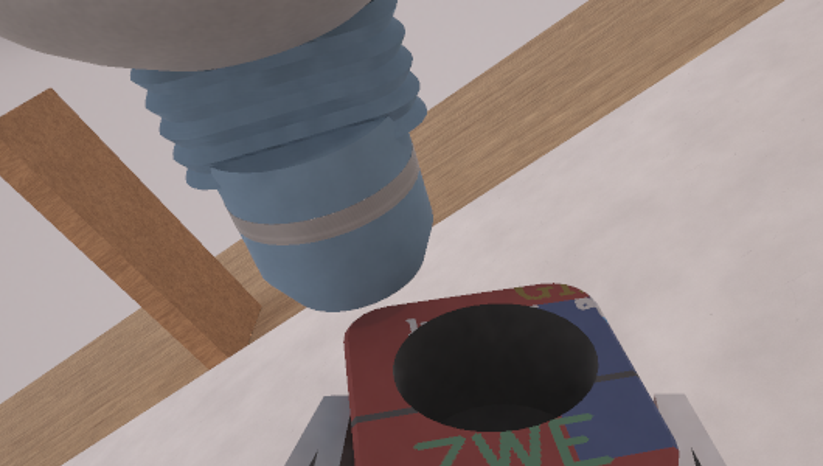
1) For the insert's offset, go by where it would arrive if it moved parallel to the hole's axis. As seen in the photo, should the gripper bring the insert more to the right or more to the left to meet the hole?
It should bring it more to the right.

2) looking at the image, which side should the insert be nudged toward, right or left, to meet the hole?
right

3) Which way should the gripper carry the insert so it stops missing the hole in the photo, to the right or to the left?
It should carry it to the right.

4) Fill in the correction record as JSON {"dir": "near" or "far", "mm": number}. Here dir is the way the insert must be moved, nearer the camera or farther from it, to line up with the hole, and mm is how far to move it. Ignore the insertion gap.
{"dir": "near", "mm": 18.5}

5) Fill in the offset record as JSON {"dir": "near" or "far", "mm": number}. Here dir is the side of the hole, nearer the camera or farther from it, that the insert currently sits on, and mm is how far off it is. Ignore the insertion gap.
{"dir": "far", "mm": 18.5}

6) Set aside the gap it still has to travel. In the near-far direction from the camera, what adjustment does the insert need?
Move it nearer the camera.

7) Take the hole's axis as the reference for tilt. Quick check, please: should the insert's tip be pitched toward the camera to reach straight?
Yes

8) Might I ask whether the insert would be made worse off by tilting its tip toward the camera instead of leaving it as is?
No

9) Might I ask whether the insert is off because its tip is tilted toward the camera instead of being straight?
No

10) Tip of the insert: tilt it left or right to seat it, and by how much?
Left by 10°
